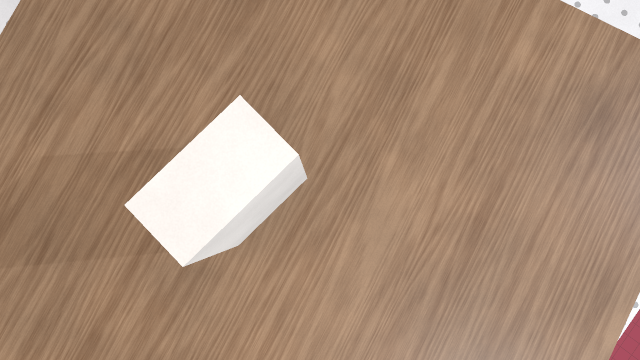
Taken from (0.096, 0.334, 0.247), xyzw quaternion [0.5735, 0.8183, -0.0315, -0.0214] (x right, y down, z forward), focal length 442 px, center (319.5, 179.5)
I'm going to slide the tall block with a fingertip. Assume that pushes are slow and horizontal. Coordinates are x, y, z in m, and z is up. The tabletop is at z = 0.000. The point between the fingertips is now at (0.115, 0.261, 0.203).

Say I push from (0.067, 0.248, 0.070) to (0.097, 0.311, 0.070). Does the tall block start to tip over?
Yes
